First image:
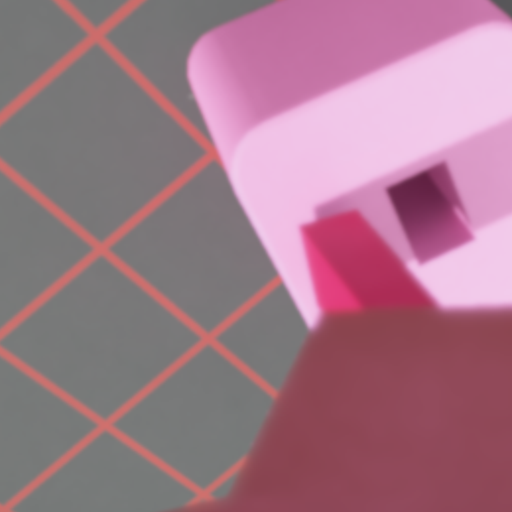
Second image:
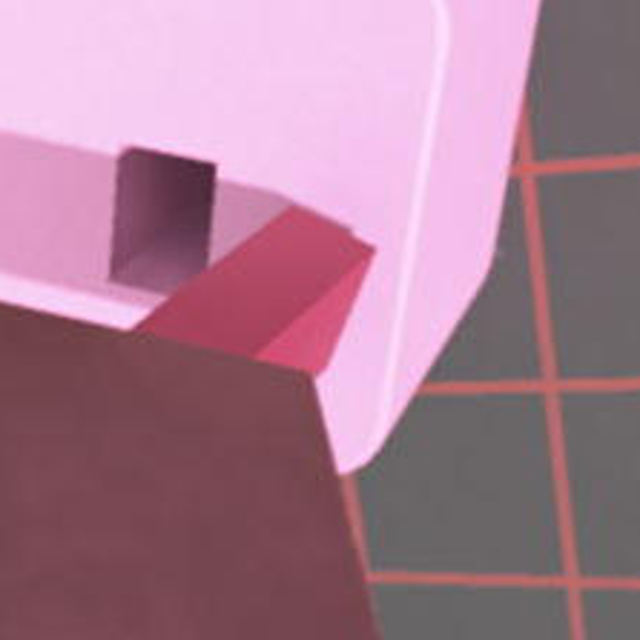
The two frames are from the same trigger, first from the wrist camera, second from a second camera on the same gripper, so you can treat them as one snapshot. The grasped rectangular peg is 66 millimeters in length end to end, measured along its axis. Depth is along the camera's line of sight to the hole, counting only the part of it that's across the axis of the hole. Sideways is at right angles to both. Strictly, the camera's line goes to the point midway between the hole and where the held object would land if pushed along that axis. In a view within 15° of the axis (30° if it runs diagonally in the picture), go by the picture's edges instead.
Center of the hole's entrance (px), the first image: [432, 214]
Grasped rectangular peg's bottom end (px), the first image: [335, 256]
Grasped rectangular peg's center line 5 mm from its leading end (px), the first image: [354, 280]
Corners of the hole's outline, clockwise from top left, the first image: [383, 187], [445, 159], [477, 239], [419, 267]
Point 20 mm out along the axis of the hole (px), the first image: [506, 320]
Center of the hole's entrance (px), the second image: [161, 224]
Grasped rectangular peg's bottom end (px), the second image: [311, 286]
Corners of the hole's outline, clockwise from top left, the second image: [117, 141], [218, 162], [204, 305], [107, 282]
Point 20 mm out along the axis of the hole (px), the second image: [11, 366]
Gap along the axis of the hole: 1.4 mm
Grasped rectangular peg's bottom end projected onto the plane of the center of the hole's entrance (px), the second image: [319, 277]
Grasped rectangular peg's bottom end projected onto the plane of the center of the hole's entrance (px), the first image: [331, 249]
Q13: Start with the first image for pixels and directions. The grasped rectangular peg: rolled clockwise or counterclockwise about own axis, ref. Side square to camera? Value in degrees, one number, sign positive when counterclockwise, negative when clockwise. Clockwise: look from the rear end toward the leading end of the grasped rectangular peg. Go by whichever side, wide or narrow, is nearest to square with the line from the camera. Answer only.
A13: -23
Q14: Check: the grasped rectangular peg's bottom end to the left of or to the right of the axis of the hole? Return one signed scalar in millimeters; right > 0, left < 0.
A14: -9.4
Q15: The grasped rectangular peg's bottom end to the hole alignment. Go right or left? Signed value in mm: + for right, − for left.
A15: 9.4
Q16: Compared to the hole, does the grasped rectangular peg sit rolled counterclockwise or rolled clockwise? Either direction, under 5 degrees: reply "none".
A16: Clockwise
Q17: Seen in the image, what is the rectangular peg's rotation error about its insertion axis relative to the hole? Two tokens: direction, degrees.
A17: clockwise 13
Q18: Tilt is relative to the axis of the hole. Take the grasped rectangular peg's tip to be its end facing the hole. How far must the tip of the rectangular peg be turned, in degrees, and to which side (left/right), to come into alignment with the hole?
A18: 5 degrees, right
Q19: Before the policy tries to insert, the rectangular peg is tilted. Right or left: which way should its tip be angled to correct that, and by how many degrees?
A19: Right, 5 degrees
